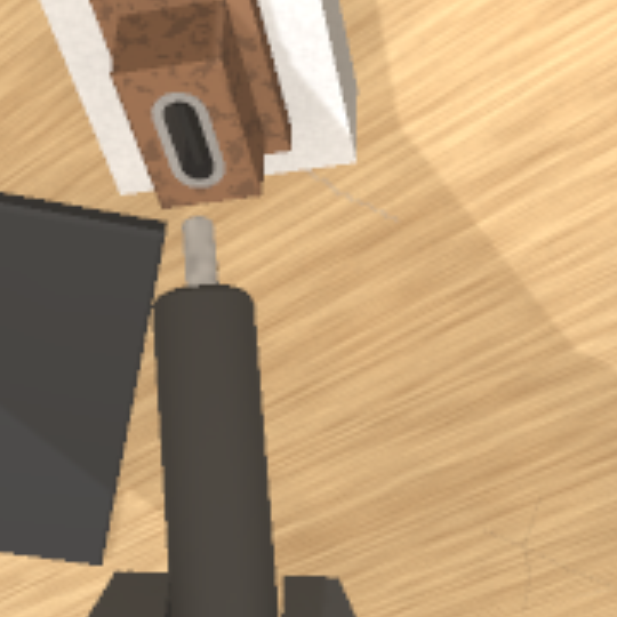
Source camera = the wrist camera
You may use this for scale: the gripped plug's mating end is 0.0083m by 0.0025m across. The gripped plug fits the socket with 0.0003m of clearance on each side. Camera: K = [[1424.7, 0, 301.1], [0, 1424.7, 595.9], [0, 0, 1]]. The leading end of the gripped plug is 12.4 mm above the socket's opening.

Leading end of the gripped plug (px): x=199, y=238
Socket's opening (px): x=189, y=141
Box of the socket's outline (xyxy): [163, 101, 214, 179]
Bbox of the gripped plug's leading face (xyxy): [182, 214, 216, 259]
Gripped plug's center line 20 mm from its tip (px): x=216, y=470
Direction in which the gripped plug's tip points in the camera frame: [-0.08, -0.98, 0.20]
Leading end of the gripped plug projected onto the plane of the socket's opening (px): x=208, y=133
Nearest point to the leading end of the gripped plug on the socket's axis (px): x=179, y=245
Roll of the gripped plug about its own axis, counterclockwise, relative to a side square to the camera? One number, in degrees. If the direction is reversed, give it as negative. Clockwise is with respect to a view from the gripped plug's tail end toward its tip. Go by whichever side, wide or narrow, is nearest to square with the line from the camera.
1
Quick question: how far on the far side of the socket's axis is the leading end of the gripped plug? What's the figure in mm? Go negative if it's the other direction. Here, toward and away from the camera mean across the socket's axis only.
-1.1
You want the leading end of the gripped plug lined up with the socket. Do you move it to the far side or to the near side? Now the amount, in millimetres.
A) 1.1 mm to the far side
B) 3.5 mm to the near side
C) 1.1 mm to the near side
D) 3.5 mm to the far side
A
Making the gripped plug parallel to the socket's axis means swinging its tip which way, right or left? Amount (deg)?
Right, 8 degrees
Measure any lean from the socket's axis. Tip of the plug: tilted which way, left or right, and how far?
8° to the left
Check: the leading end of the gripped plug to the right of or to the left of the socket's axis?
Right
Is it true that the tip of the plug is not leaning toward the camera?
No
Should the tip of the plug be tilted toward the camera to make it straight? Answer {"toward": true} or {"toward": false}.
{"toward": false}
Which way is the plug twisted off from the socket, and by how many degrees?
Clockwise, 12°
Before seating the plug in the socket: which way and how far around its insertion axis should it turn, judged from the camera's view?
counterclockwise 12°
